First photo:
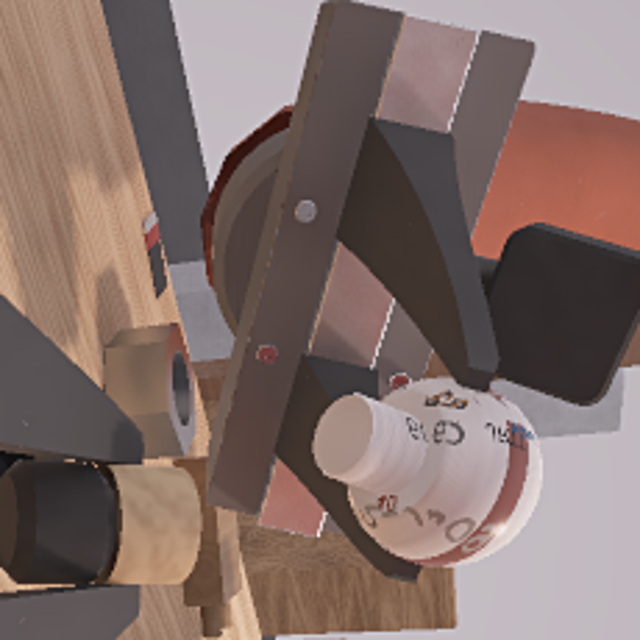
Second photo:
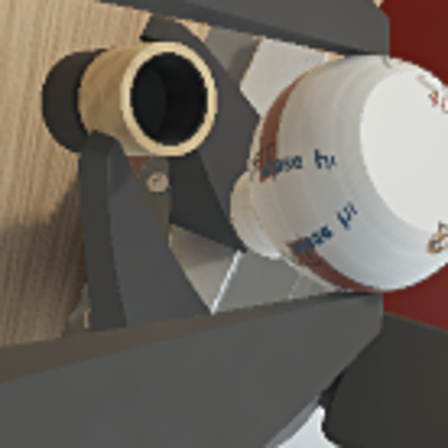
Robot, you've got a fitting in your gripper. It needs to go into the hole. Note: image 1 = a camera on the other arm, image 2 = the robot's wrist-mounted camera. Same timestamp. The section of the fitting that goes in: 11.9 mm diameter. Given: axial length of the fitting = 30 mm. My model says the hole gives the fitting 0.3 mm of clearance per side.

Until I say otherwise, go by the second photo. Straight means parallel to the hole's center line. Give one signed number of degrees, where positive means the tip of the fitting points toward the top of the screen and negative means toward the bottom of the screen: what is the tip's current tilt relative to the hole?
-15

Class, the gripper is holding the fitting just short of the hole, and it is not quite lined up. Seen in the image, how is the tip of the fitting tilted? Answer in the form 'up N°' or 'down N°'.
down 15°

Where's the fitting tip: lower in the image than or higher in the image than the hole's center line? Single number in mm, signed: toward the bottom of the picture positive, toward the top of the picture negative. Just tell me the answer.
15.2

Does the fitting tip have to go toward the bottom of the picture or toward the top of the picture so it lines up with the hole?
Up

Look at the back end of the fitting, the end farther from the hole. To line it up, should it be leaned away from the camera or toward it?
Away

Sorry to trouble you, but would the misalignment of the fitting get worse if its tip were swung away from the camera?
Yes

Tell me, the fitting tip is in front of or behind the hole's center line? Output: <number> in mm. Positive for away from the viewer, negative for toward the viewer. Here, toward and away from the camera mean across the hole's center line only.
0.6
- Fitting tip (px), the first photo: (342, 434)
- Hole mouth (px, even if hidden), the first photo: (175, 525)
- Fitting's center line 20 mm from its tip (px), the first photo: (441, 472)
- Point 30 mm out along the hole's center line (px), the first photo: (361, 529)
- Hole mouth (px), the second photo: (170, 99)
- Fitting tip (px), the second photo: (267, 213)
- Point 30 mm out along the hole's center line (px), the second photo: (310, 92)
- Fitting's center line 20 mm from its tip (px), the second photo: (366, 174)
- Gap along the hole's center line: 20.9 mm
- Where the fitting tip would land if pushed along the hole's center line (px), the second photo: (173, 207)
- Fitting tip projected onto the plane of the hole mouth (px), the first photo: (203, 426)

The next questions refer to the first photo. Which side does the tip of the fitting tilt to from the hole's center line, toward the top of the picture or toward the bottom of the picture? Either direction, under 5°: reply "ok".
Up

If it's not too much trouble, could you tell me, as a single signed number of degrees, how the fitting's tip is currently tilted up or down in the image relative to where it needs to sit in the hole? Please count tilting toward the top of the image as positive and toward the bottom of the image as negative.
+13°
